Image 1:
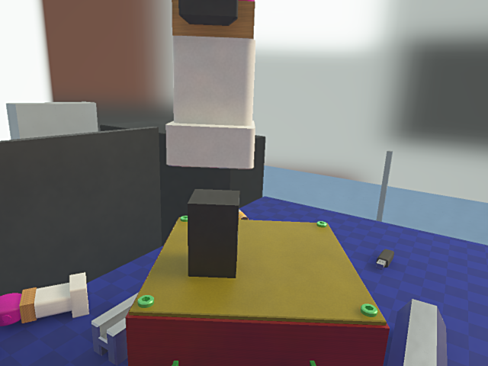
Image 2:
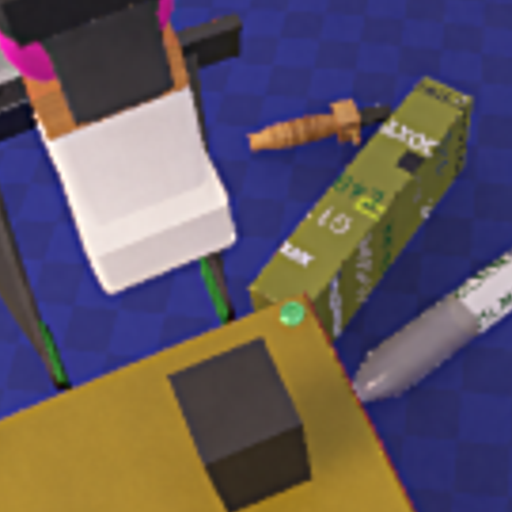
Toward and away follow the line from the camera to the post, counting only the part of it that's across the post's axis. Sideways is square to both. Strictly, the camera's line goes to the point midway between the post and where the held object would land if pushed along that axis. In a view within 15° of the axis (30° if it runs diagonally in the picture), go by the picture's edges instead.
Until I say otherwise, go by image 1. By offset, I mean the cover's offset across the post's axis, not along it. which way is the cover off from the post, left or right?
left
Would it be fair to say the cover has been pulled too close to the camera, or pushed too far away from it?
pulled
